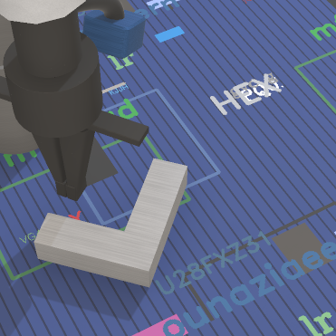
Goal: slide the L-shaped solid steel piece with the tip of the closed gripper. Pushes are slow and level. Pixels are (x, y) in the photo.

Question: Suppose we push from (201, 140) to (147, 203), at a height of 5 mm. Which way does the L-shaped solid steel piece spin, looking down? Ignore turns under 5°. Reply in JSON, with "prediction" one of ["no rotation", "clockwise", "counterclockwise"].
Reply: {"prediction": "no rotation"}
